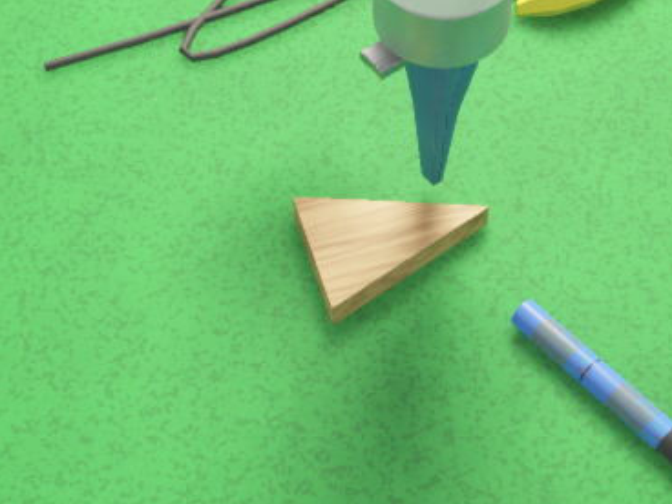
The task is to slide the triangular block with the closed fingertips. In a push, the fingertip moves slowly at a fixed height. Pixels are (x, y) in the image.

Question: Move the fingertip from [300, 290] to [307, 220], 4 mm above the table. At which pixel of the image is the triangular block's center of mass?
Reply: [371, 244]

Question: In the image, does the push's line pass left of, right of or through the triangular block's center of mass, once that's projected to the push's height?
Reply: Left of it

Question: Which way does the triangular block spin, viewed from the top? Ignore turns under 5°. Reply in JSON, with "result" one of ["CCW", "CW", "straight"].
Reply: {"result": "CW"}
